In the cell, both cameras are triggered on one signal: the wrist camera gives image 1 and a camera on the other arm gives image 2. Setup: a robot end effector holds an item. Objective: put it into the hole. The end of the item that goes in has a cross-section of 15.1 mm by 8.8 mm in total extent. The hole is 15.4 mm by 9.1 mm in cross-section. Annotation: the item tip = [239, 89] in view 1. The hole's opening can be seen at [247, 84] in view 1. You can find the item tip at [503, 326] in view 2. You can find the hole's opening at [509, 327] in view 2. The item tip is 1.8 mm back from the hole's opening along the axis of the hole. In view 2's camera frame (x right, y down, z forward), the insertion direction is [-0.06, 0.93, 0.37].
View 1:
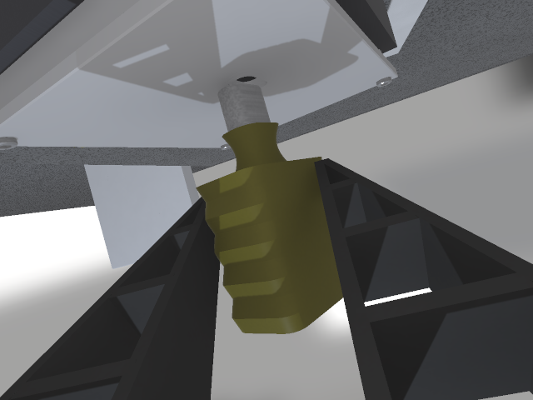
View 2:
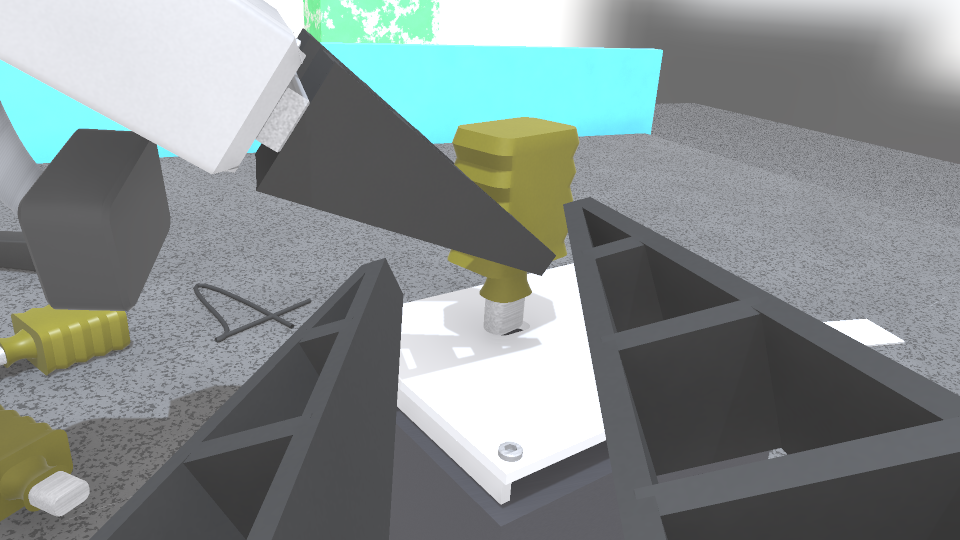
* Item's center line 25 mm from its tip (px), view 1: [261, 166]
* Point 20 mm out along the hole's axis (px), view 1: [265, 144]
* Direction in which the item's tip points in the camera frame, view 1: [-0.27, -0.96, 0.03]
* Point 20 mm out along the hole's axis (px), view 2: [513, 275]
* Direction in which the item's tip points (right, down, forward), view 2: [-0.06, 0.93, 0.37]
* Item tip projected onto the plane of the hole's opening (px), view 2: [502, 331]
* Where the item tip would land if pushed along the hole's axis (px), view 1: [237, 84]

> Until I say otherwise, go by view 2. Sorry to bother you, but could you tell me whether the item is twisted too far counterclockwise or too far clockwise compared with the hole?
Counterclockwise

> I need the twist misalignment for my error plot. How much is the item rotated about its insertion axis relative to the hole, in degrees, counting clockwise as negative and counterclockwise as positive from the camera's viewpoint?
10°

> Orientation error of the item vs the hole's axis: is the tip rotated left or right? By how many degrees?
0°

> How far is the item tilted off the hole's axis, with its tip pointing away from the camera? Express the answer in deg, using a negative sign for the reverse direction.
0

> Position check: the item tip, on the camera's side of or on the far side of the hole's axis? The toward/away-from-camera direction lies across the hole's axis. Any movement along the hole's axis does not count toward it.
Camera's side

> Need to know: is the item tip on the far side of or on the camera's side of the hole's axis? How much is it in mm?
3.7 mm to the camera's side

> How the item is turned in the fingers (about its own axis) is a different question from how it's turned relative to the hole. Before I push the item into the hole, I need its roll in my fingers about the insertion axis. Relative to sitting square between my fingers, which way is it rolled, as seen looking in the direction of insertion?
Counterclockwise

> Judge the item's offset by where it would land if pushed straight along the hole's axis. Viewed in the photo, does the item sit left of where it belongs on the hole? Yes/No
Yes
